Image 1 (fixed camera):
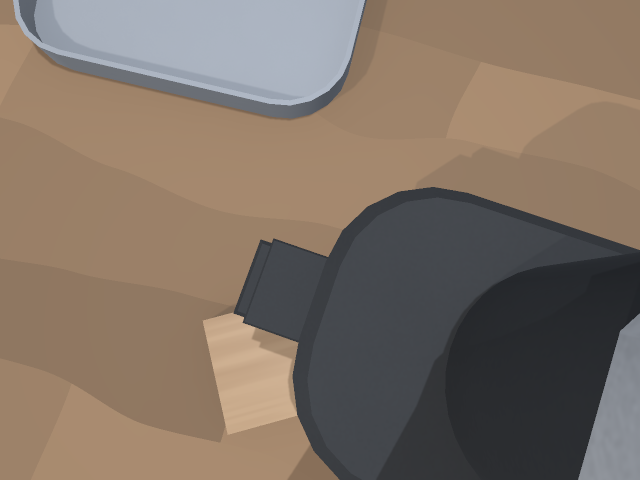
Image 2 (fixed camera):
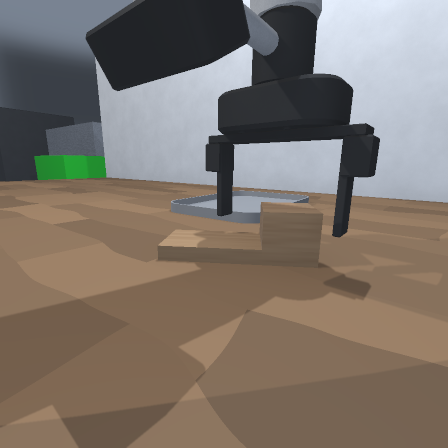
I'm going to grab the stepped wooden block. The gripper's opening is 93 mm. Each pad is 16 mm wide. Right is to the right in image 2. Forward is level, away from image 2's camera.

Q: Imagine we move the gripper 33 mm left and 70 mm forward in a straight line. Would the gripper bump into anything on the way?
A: Yes.
